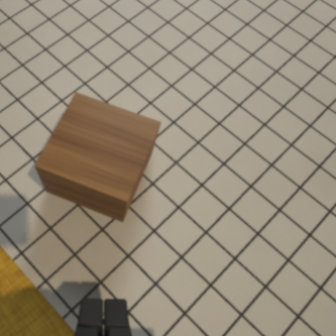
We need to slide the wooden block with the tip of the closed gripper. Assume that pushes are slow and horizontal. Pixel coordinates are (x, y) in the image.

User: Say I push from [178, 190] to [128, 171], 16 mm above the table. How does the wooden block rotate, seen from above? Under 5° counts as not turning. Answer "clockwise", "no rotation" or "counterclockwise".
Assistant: no rotation
